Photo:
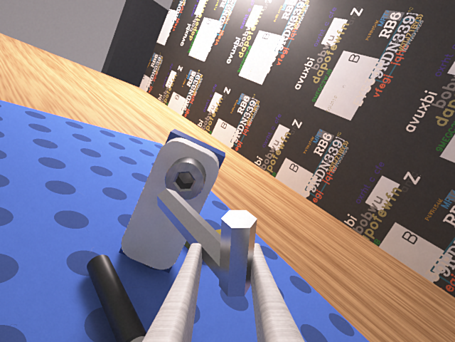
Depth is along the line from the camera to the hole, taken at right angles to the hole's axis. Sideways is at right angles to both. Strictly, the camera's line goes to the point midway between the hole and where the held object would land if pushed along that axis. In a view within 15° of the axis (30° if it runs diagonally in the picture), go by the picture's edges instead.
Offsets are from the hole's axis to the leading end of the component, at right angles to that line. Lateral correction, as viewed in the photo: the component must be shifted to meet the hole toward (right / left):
Right

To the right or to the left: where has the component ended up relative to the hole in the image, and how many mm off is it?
To the left, 4.0 mm

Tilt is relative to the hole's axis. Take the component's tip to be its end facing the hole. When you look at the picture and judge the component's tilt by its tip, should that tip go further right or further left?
The tip should go further right.

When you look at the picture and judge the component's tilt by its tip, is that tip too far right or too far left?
The tip is too far left.

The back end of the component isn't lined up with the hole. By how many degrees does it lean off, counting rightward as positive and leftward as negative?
+33°
